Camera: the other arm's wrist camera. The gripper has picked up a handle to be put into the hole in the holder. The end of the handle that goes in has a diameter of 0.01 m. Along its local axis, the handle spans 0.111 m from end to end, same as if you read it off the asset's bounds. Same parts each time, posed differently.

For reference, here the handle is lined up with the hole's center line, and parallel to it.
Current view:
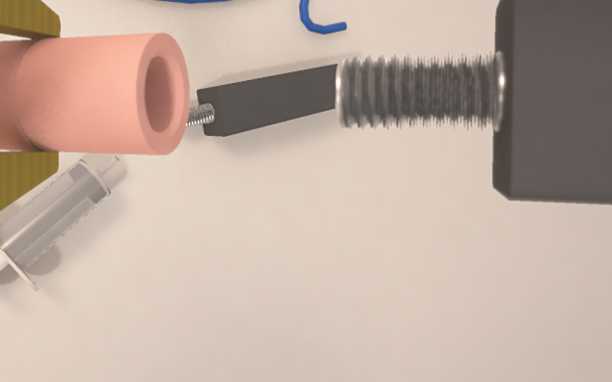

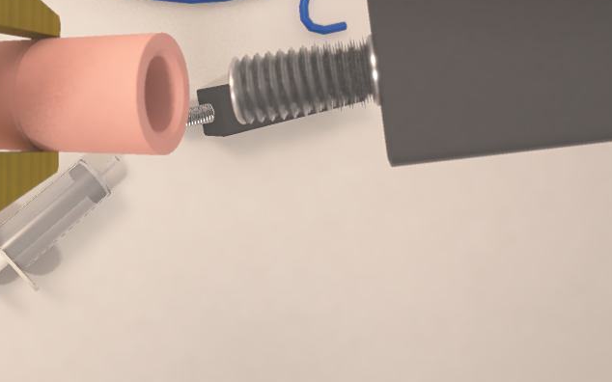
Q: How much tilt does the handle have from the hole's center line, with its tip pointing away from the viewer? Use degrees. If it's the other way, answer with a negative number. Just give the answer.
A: -6
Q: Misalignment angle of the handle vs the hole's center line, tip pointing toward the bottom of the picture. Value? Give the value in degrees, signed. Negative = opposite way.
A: 8
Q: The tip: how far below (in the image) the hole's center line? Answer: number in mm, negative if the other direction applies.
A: -0.4
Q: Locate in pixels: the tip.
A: [236, 91]
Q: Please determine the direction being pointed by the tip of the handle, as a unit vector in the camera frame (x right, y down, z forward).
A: [-0.95, 0.12, 0.27]
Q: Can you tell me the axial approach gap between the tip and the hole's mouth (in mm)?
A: 11.5 mm

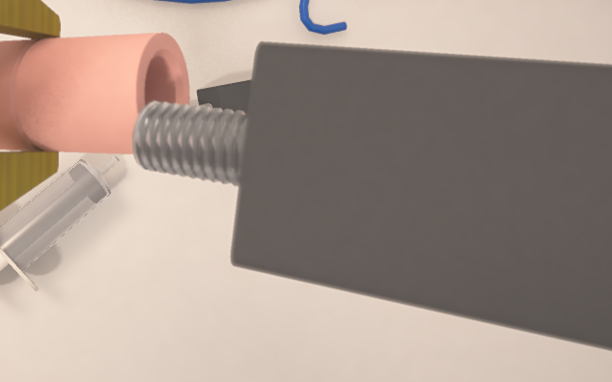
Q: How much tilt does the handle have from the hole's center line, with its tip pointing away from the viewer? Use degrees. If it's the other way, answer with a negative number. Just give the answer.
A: 4
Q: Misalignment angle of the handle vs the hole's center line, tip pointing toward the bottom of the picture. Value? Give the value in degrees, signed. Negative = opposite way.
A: -6
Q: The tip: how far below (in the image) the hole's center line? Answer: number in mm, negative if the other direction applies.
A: 6.0
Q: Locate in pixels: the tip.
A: [149, 135]
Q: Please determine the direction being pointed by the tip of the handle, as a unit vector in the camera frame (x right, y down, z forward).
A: [-0.89, -0.12, 0.44]
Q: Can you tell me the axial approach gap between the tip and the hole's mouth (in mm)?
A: 0.7 mm

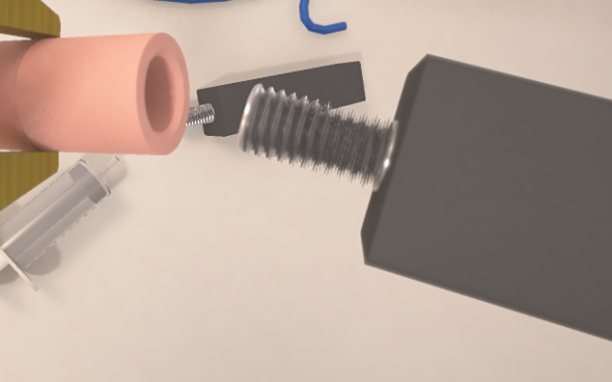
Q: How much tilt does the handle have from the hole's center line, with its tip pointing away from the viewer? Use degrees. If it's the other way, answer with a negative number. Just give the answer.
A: -8
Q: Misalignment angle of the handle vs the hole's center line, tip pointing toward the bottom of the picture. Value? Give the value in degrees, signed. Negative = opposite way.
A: -15
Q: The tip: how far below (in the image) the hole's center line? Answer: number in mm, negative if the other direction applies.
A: 3.3
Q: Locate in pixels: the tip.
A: [248, 117]
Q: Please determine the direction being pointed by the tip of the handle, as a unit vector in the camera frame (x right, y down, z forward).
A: [-0.94, -0.27, 0.22]
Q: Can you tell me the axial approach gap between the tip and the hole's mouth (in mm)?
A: 13.9 mm

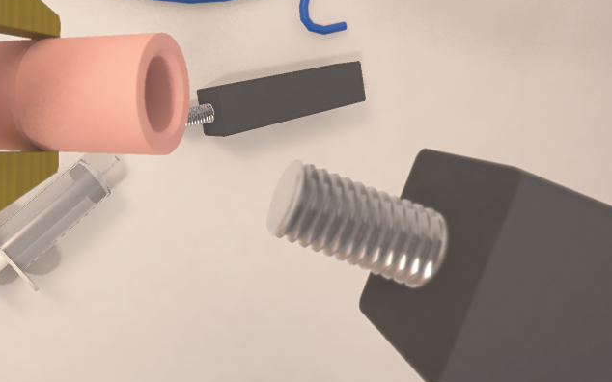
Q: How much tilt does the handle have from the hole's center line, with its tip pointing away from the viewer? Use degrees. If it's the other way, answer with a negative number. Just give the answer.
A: -28
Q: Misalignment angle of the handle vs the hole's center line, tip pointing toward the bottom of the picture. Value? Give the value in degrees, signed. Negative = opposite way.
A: -19
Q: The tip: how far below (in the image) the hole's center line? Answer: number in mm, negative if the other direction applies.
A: 13.3
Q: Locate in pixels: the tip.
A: [281, 196]
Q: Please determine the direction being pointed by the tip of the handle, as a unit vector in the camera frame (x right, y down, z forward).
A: [-0.93, -0.35, -0.10]
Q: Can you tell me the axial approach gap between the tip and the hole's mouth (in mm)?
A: 21.0 mm

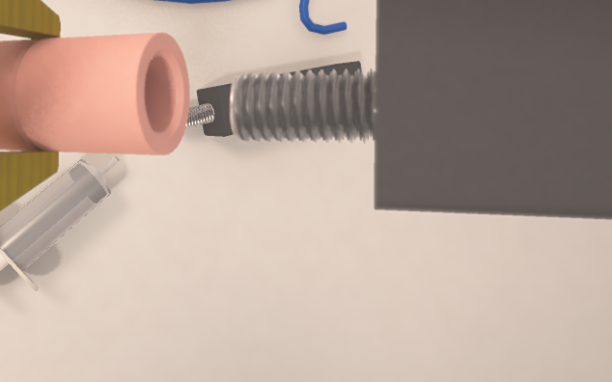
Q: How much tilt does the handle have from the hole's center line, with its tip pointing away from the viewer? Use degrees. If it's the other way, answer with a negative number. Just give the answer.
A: -2
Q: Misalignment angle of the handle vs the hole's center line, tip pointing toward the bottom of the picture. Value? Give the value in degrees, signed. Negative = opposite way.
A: 0
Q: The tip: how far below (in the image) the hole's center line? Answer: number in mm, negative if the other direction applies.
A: 1.9
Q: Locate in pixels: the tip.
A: [238, 106]
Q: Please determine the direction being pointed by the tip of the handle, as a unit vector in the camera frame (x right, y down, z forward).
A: [-0.94, -0.01, 0.34]
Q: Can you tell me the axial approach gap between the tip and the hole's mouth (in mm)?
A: 12.0 mm

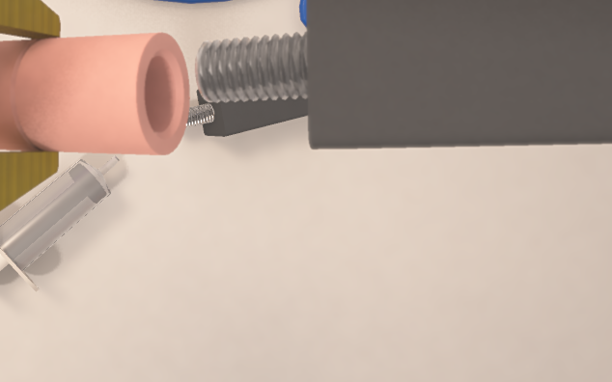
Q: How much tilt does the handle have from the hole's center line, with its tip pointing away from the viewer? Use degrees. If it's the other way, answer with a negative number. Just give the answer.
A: 2
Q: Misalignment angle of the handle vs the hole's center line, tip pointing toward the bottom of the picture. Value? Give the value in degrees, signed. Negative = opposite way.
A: 2
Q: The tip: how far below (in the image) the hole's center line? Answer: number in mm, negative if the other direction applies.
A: -3.3
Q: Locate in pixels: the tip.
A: [207, 72]
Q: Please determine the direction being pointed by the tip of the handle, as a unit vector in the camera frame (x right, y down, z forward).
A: [-0.91, 0.02, 0.41]
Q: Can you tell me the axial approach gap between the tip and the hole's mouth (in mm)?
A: 4.0 mm

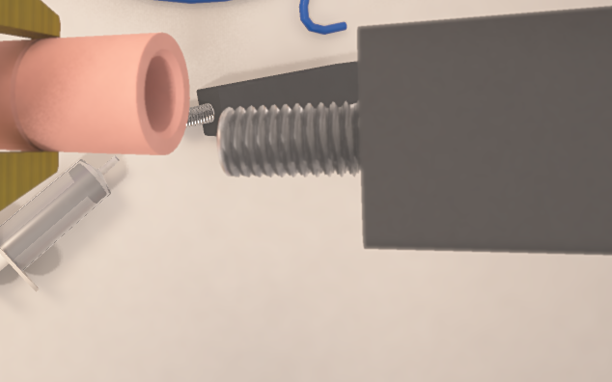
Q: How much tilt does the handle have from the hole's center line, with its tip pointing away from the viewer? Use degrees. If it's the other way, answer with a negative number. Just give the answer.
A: -1
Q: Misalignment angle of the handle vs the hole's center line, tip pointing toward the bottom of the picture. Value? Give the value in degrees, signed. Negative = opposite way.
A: 3
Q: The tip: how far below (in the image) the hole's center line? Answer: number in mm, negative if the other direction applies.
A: 6.9
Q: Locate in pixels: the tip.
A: [227, 142]
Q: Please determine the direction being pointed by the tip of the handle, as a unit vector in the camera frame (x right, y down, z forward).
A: [-0.94, 0.03, 0.35]
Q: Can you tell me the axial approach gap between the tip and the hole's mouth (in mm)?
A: 10.9 mm
